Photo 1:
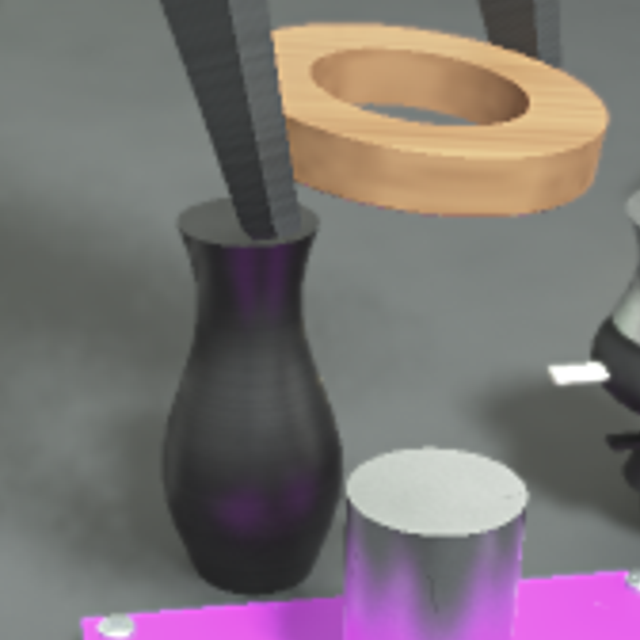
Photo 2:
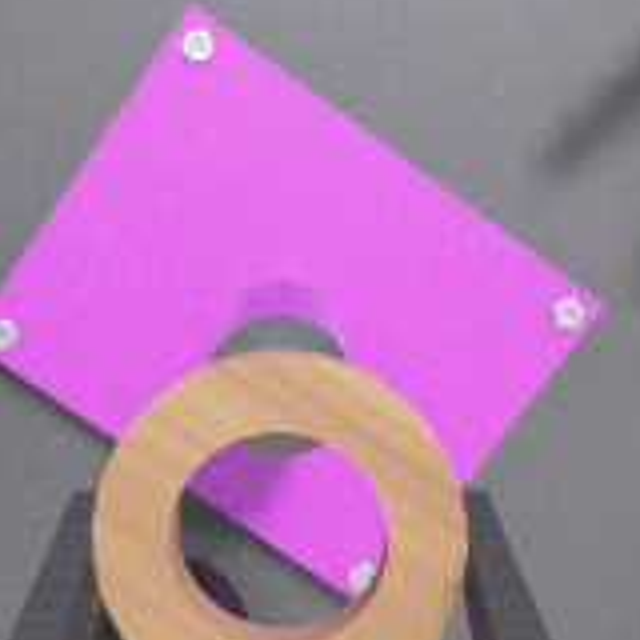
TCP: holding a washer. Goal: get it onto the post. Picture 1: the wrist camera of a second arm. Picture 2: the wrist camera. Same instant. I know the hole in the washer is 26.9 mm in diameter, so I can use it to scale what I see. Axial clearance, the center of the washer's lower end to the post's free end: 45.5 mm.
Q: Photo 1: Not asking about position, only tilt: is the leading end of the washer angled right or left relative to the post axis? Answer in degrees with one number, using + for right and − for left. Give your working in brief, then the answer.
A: Leading end at (411, 142)
10 mm back along its center line: (424, 58)
If it were straight, that would be at (415, 56)
The difference has a component of 9.1 px right
At about 8.39 px/mm, that's 9.1 / 8.39 = 1.1 mm
Its tail end leans asin(1.1 / 10) = 6° that way, so its leading end points left
=> -6
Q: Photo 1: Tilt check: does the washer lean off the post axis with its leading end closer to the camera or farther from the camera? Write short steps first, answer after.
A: If it were straight, the washer would be seen about 73° from end-on
It's seen about 71° from end-on
Its tail end leans 73 - 71 = 2° closer to the camera, so its leading end points farther from the camera
=> farther
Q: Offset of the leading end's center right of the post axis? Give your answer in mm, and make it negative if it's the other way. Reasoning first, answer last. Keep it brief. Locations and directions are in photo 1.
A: Leading end at (411, 142), post at (436, 490)
Gap along the axis ≈ 45.5 mm
Pushed straight on, it lands at (396, 473)
Its miss has a component of 40.8 px left
Scale that way ≈ 7.16 px/mm
Offset = 40.8 / 7.16 = 5.7 mm
=> -5.7
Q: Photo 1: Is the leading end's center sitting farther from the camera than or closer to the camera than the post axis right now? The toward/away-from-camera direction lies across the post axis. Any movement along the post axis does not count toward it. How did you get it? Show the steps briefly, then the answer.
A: Photo 1: leading end at (411, 142), post at (436, 490)
Photo 2: leading end at (280, 526), post at (279, 387)
Let g be the gap along the axis, d the offset away from photo 1's camera, and s the offset to the right in photo 1
s ≈ -5.7 mm
In photo 1 it looks 42.0 mm out along the axis: 0.88 g + 0.48 d + 0.01 s = 42.0
In photo 2 it looks 0.3 mm across the axis (right is positive): -0.76 d - 0.65 s = 0.3
Solving: g = 45.3 mm, d = 4.5 mm
=> farther
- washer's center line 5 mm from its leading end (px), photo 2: (279, 536)
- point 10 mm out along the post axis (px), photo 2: (279, 402)
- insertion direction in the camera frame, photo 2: [0.00, -0.18, 0.98]
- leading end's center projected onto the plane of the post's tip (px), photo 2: (280, 428)
